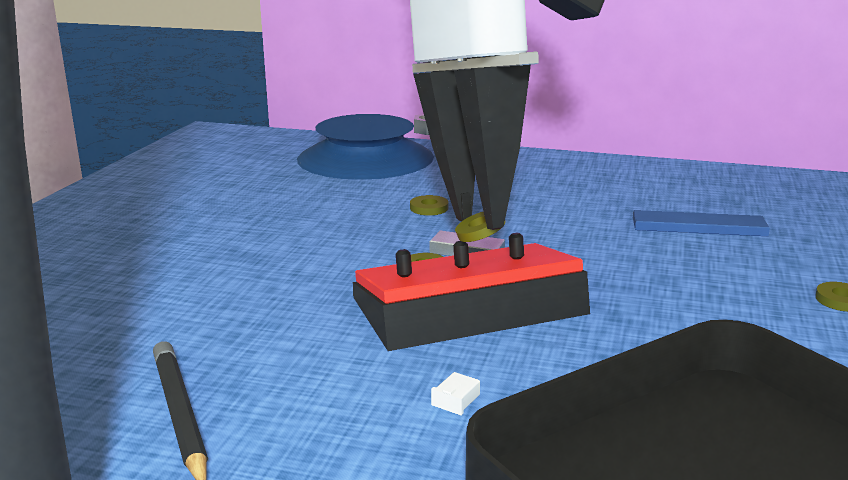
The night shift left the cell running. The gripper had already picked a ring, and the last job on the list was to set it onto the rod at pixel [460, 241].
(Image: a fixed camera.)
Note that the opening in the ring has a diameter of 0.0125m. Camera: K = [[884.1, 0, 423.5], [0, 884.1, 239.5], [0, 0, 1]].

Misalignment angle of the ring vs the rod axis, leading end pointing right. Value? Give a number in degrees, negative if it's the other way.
17
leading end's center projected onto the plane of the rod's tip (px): (482, 238)
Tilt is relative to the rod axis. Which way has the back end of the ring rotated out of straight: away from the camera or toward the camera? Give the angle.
Toward the camera, 10°
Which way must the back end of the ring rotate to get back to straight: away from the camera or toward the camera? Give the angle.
Away from the camera, 10°
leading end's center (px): (482, 229)
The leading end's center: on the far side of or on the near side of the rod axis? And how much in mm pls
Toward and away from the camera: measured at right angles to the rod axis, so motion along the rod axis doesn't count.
Hard to tell from this view: probably between 3 mm to the near side and 9 mm to the far side. I'd look again from closer, or from another side.
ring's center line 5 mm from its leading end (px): (479, 222)
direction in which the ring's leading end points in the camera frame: [0.37, 0.87, 0.32]
